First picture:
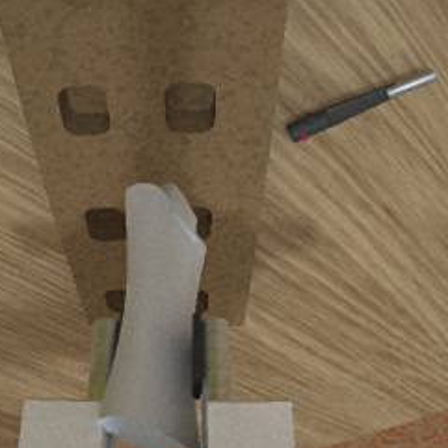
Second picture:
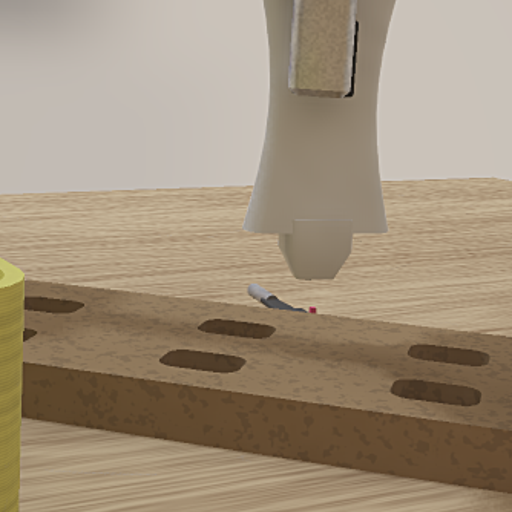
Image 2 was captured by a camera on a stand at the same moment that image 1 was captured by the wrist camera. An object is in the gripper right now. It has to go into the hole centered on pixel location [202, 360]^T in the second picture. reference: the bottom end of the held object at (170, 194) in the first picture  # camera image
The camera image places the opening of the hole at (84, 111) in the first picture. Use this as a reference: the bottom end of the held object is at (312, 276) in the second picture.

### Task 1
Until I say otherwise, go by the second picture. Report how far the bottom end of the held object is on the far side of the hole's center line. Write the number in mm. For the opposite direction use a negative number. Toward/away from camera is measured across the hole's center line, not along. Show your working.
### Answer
The second picture: tip at (312, 276), hole at (202, 360)
The first picture: tip at (170, 194), hole at (84, 111)
Let g be the gap along the axis, d the offset away from the second picture's camera, and s the offset to the right in the second picture
s ≈ 22.5 mm
In the second picture it looks 19.8 mm out along the axis: 0.96 g + 0.28 d - 0.01 s = 19.8
In the first picture it looks 27.6 mm across the axis (right is positive): 0.85 d + 0.52 s = 27.6
Solving: g = 15.4 mm, d = 18.7 mm
Answer: 18.7

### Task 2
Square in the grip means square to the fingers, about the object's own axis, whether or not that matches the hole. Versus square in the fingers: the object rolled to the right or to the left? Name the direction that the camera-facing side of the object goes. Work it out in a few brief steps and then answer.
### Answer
Across its tip, its midline runs from (293, 276) to (331, 276)
Square in the fingers, that would run from (293, 274) to (332, 278)
So it's rolled about 27° to the right
Answer: right

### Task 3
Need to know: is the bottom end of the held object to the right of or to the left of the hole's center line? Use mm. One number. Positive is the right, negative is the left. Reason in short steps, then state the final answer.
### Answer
Tip at (312, 276), hole at (202, 360)
Gap along the axis ≈ 15.4 mm
Pushed straight in, it lands at (308, 344)
Its miss has a component of 104.5 px to the right
Scale that way ≈ 4.65 px/mm
Offset = 104.5 / 4.65 = 22.5 mm
Answer: 22.5

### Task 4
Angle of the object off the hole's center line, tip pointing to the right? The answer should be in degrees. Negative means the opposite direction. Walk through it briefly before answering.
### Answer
Tip at (312, 276)
30 mm back along its center line: (320, 141)
If it were straight, that would be at (321, 141)
The difference has a component of 0.6 px to the left
At about 4.66 px/mm, that's 0.6 / 4.66 = 0.1 mm
Its back end leans asin(0.1 / 30) = 0° that way
Answer: 0

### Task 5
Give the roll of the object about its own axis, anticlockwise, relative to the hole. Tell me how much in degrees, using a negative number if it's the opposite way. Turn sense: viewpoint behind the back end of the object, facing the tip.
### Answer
27
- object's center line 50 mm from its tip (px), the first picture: (158, 360)
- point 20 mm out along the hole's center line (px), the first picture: (72, 160)
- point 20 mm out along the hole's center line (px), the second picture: (207, 267)
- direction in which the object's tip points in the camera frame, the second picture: [-0.03, 0.98, 0.18]
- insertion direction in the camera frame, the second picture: [-0.04, 0.99, 0.16]
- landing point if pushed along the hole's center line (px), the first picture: (171, 157)

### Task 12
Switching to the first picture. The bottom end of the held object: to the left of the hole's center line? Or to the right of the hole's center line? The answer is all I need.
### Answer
right
